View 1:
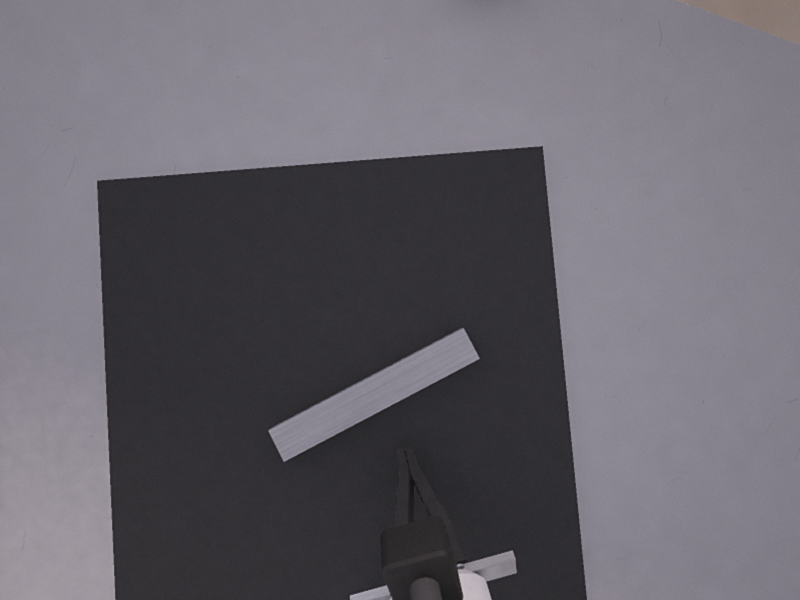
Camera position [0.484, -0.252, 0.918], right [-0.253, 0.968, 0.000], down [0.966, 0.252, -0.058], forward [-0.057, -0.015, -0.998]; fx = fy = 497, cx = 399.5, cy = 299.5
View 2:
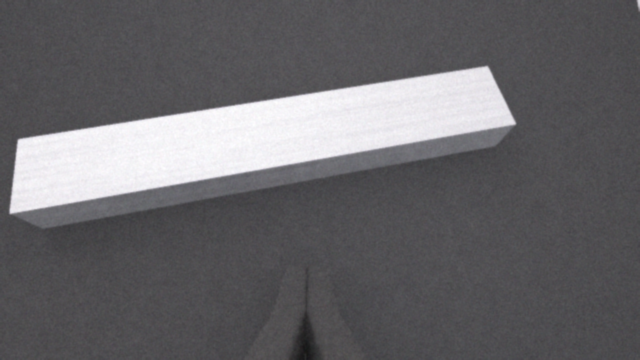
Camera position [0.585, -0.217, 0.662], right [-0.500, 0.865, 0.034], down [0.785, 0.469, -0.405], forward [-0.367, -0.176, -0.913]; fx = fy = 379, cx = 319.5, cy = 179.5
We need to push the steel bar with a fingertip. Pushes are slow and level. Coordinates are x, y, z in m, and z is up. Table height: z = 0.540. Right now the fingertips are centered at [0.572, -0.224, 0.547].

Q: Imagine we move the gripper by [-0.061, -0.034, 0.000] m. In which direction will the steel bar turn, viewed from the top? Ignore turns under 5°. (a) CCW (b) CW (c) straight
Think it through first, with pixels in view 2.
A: The push goes from [306, 293] to [312, 98].
In view 2, it goes mostly up.
The center of mass is at [277, 143].
The push's line passes right of the center of mass.
Pushing up, right of the center of mass, turns it counterclockwise.
Answer: a
